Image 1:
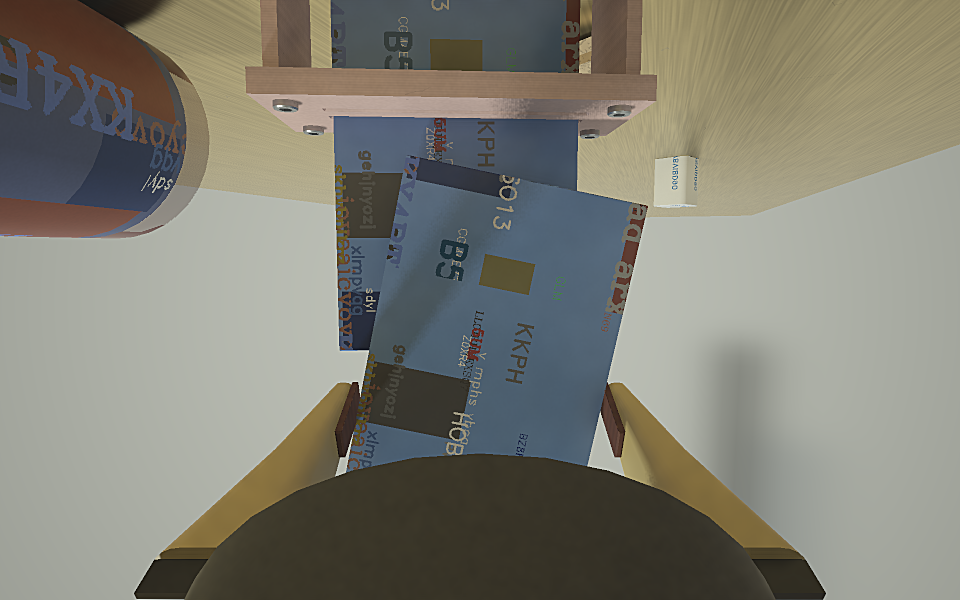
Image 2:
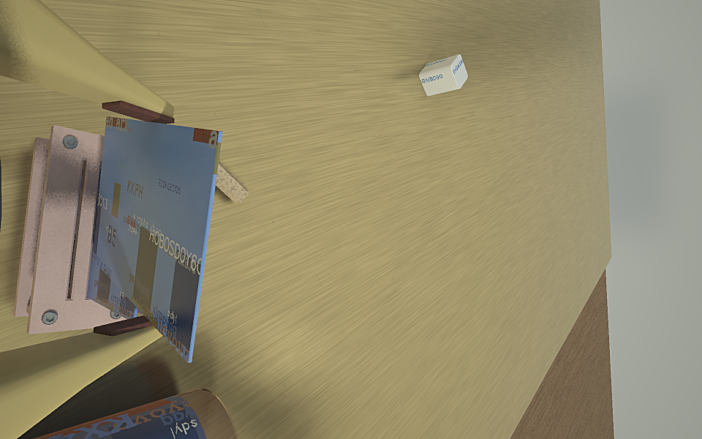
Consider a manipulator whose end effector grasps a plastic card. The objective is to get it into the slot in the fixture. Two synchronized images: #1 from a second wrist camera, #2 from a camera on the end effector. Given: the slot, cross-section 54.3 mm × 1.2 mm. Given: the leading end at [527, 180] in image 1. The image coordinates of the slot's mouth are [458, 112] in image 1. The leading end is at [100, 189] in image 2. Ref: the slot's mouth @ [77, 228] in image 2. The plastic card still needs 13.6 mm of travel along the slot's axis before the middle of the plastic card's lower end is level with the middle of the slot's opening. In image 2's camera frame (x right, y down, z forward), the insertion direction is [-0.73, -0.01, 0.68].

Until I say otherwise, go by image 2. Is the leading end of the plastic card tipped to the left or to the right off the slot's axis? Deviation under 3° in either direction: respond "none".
none
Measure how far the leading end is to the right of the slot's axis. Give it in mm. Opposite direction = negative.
4.4
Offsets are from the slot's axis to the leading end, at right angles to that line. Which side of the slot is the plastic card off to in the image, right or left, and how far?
Right, 4.4 mm
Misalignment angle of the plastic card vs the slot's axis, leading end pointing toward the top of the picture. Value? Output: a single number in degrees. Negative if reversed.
12
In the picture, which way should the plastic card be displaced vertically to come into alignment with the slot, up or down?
Down
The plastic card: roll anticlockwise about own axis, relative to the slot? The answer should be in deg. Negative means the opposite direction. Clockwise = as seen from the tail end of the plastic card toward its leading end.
4
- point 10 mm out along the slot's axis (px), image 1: [458, 160]
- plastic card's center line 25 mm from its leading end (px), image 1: [504, 291]
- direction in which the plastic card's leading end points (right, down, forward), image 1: [0.20, -0.97, -0.09]
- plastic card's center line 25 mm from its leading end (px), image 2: [121, 201]
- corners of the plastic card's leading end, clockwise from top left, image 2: [105, 120], [108, 120], [95, 255], [92, 255]
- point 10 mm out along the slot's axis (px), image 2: [84, 229]
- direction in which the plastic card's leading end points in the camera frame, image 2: [-0.70, -0.21, 0.68]
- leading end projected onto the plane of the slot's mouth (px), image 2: [90, 190]
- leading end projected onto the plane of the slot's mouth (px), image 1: [528, 116]
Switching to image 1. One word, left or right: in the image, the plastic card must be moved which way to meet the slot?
left
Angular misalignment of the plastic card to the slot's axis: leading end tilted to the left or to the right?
right
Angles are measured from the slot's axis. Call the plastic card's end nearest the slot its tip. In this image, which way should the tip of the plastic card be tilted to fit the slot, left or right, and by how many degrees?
Left, 12 degrees
